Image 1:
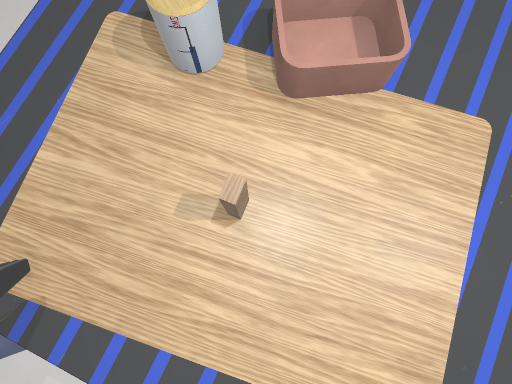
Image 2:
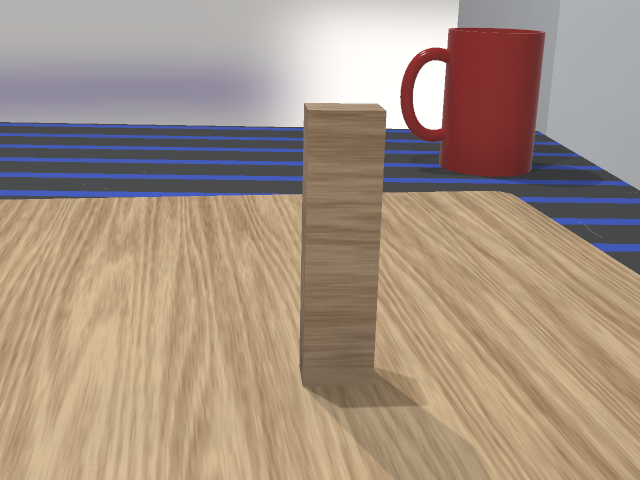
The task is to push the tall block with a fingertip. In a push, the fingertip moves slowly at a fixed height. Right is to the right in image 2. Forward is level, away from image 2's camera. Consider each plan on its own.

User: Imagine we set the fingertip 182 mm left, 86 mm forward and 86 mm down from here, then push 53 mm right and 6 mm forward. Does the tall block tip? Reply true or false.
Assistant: true

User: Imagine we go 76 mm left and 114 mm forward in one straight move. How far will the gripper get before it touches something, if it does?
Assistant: All the way

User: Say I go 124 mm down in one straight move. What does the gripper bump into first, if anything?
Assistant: Nothing
